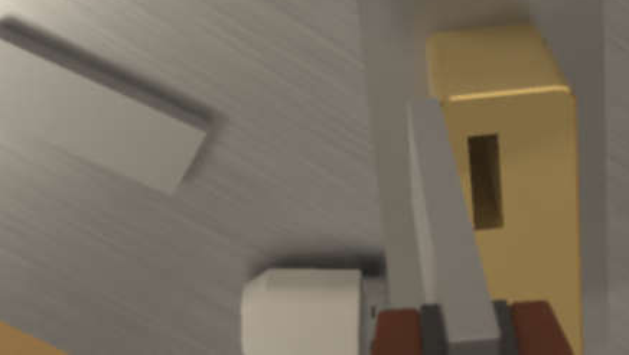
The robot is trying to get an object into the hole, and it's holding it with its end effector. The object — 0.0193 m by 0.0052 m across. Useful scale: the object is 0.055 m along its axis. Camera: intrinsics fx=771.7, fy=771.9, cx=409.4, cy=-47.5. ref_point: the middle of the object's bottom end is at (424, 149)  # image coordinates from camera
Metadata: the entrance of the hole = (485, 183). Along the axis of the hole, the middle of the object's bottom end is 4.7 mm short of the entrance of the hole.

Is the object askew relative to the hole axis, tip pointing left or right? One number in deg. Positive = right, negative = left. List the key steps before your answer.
Tip at (424, 149)
30 mm back along its center line: (446, 261)
If it were straight, that would be at (439, 269)
The difference has a component of 8.5 px right
At about 7.5 px/mm, that's 8.5 / 7.5 = 1.1 mm
Its tail end leans asin(1.1 / 30) = 2° that way, so its tip points left
So: -2

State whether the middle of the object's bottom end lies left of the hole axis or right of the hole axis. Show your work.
Tip at (424, 149), hole at (485, 183)
Gap along the axis ≈ 4.7 mm
Pushed straight in, it lands at (423, 135)
Its miss has a component of 53.1 px left
Scale that way ≈ 5.6 px/mm
Offset = 53.1 / 5.6 = 9.5 mm
So: Left

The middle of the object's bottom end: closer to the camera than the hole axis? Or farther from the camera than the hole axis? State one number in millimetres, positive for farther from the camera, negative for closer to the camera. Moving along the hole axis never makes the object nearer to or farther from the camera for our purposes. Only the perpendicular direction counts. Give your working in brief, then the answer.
Tip at (424, 149), hole at (485, 183)
Gap along the axis ≈ 4.7 mm
Pushed straight in, it lands at (423, 135)
Its miss has a component of 58.1 px closer to the camera
Scale that way ≈ 4.91 px/mm
Offset = 58.1 / 4.91 = 11.8 mm
So: -11.8

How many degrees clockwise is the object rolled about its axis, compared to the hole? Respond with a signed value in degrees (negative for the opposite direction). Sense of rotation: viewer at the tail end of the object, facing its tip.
3

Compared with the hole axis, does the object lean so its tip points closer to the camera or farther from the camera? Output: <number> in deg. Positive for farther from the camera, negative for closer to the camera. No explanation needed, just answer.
2

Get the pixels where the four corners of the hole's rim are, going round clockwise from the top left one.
(467, 136), (498, 133), (503, 227), (474, 230)

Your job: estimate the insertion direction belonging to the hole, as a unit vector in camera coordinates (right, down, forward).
[-0.05, -0.29, 0.96]

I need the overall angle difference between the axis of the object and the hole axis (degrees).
3°
